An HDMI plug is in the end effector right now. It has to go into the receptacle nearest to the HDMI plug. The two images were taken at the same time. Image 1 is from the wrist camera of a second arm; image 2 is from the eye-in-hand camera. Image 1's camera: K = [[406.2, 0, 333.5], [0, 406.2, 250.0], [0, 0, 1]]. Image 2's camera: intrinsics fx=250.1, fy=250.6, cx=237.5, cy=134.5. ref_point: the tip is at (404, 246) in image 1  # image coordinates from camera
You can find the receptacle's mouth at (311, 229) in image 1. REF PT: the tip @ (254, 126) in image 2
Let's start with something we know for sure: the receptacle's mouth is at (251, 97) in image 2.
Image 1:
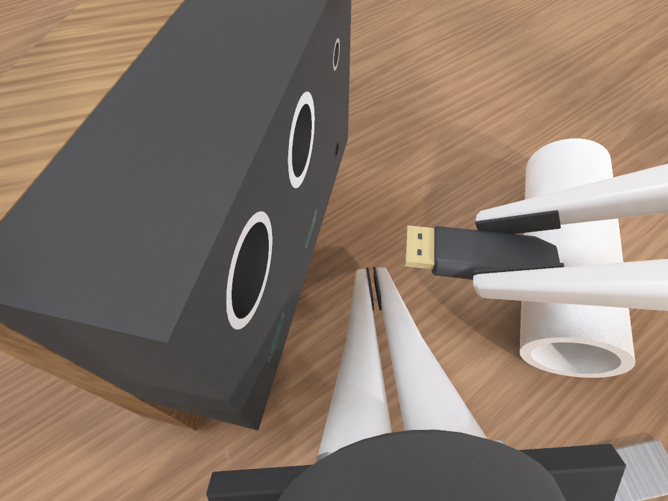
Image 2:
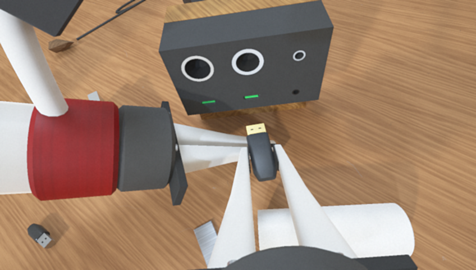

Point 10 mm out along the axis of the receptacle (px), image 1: (341, 234)
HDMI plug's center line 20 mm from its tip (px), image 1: (469, 253)
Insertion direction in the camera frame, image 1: [-0.97, -0.19, 0.13]
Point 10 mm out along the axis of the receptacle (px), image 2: (252, 106)
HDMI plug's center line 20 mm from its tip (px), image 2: (259, 147)
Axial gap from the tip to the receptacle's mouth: 30.8 mm
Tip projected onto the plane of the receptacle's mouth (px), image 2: (251, 97)
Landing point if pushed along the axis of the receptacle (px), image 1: (311, 229)

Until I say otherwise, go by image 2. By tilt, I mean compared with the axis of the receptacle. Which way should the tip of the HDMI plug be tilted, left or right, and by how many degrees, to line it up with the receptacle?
Right, 5 degrees

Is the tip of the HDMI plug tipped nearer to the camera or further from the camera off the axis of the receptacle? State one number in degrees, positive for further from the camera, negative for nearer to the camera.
0

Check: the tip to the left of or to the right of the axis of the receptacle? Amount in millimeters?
0.0 mm

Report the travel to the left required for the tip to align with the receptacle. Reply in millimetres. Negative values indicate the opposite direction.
0.0

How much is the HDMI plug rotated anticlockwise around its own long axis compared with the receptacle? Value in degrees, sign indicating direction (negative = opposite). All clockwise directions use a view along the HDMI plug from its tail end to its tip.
-2

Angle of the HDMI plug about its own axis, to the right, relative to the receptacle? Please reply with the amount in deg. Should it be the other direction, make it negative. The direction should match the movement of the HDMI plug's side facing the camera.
2
